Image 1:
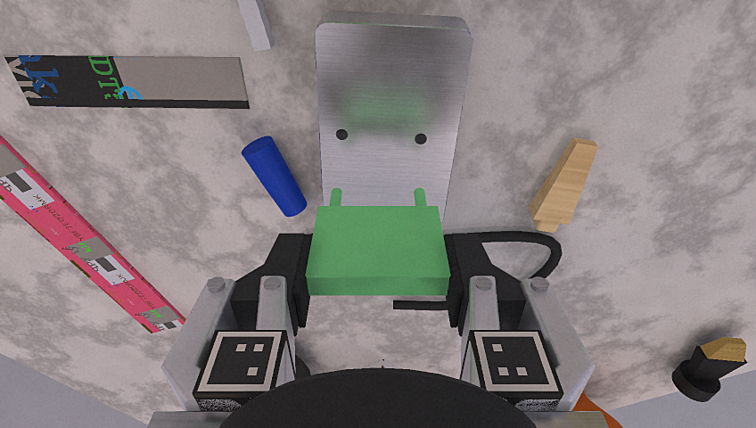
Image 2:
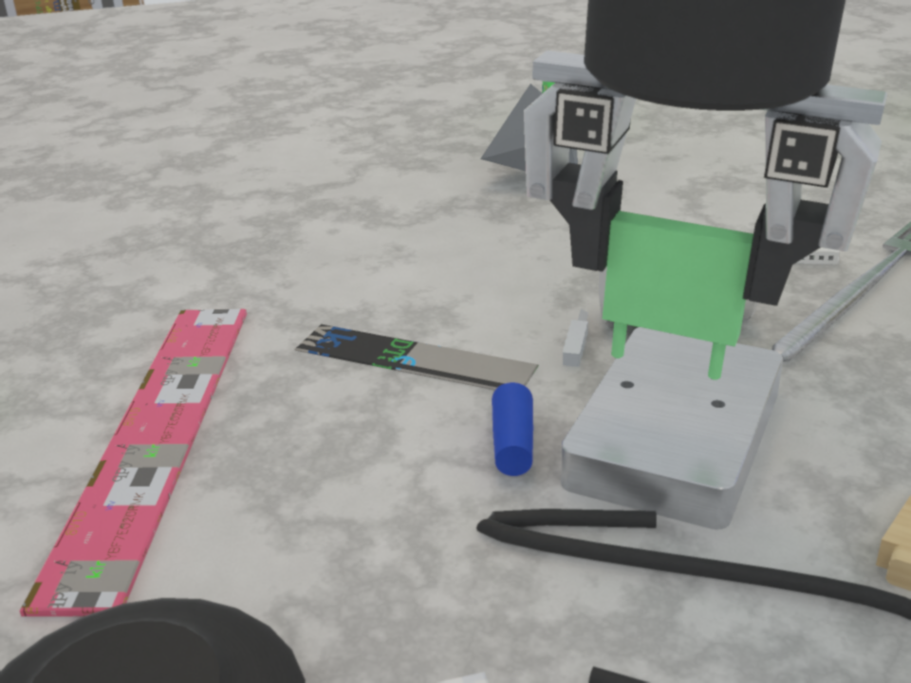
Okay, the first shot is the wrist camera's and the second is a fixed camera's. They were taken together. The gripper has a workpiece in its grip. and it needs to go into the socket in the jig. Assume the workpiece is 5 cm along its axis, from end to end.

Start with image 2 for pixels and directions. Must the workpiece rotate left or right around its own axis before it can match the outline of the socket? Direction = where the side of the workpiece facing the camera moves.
left
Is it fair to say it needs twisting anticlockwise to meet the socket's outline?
No
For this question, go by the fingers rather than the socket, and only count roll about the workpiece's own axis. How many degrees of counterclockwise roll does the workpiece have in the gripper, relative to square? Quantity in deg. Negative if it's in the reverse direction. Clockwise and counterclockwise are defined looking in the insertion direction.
0
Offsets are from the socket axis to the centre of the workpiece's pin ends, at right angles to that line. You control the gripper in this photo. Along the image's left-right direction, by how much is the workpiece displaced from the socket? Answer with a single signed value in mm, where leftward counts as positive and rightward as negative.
+3.0 mm
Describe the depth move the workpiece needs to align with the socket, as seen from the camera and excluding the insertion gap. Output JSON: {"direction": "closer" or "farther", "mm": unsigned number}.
{"direction": "farther", "mm": 13.3}
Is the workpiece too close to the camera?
Yes.
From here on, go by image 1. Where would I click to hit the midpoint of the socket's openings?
[381, 136]
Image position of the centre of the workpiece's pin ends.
[378, 191]
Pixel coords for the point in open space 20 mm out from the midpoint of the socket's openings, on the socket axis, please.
[379, 162]
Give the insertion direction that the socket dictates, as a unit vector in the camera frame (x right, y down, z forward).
[0.04, -0.61, 0.79]
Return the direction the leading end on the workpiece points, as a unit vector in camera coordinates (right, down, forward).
[0.00, -0.61, 0.79]
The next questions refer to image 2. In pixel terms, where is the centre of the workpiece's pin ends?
[664, 366]
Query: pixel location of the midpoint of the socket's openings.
[671, 394]
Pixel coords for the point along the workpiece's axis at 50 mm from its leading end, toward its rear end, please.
[683, 226]
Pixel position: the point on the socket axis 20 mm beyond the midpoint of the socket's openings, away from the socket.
[676, 344]
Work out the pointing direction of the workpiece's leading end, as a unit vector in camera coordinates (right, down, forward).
[-0.01, 0.85, 0.52]
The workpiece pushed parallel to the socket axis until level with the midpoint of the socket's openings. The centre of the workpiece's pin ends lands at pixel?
[661, 414]
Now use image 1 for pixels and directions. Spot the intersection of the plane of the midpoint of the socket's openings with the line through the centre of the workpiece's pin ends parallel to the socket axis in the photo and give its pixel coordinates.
[379, 165]
